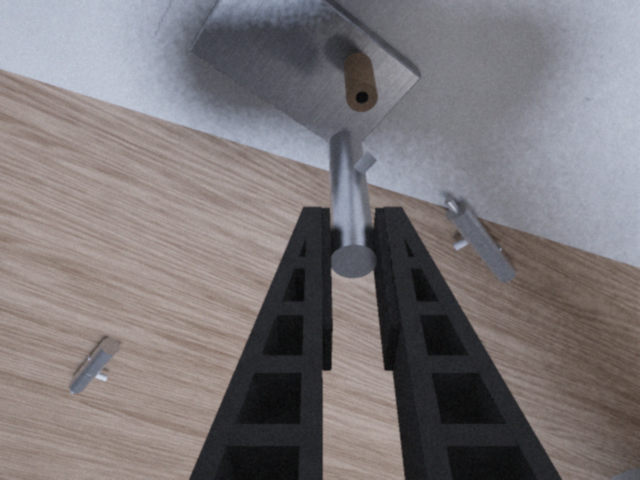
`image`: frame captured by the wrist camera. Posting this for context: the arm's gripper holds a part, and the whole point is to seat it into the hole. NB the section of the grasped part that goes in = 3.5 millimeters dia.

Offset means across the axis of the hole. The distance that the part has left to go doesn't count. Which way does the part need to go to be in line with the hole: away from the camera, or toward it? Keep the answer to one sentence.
It needs to go toward the camera.
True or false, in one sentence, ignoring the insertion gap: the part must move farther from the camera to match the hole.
False, it must not move farther from the camera.
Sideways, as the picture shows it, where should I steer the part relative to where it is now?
Further right
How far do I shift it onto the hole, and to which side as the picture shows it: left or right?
6.2 mm to the right
